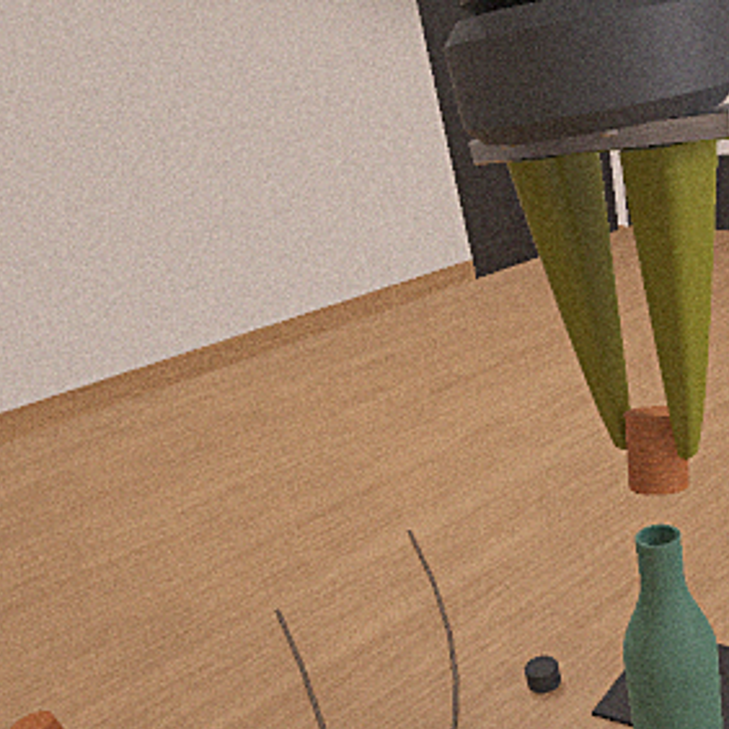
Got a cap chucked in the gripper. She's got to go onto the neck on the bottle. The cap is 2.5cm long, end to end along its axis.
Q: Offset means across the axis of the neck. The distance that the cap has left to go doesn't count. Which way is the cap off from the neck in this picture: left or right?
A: right
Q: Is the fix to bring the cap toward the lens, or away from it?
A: Toward the lens, 3.0 mm.
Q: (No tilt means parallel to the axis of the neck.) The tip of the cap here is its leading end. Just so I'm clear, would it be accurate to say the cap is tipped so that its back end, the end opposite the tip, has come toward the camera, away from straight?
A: No
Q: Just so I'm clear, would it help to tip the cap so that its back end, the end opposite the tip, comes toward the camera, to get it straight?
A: Yes
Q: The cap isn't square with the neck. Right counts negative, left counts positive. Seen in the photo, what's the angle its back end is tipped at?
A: -3°
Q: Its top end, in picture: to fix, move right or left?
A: left
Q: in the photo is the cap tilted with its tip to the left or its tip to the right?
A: left
